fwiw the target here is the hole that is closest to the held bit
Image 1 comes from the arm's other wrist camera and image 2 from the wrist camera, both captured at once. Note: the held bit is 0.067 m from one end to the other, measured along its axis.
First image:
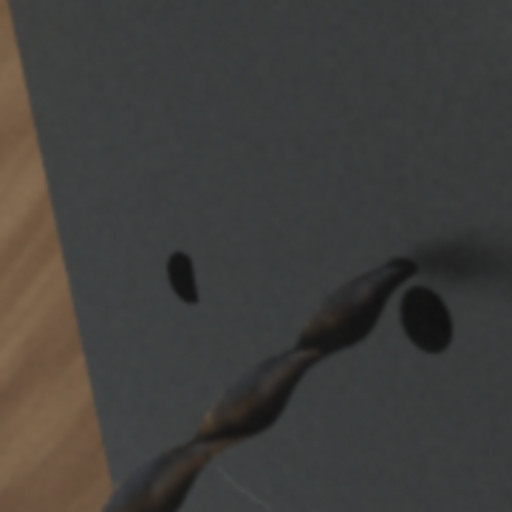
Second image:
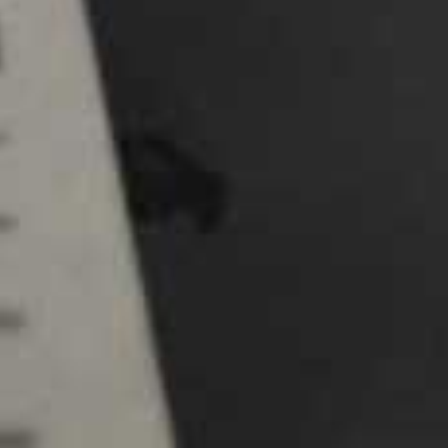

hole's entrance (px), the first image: [425, 320]
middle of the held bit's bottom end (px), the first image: [401, 267]
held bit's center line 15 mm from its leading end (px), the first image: [269, 388]
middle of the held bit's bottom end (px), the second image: [211, 204]
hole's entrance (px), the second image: [144, 177]
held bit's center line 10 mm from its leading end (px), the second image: [167, 188]
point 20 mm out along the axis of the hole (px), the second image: [139, 201]
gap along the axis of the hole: 1.6 mm
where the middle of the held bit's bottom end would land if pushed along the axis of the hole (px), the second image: [211, 202]
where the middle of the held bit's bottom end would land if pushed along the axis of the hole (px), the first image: [415, 262]

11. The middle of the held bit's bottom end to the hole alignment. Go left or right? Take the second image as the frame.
left

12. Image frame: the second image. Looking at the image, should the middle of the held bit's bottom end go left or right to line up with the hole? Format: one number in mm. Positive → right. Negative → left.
-4.4

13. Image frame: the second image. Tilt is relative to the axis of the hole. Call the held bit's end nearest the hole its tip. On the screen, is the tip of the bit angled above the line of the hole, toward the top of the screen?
No

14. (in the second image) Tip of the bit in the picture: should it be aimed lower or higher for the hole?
higher

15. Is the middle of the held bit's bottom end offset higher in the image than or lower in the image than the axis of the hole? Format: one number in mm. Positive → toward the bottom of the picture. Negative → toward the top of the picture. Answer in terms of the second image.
1.7

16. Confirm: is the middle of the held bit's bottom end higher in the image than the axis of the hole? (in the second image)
no

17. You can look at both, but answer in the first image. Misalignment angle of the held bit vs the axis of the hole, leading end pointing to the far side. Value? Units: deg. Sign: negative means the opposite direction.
-10
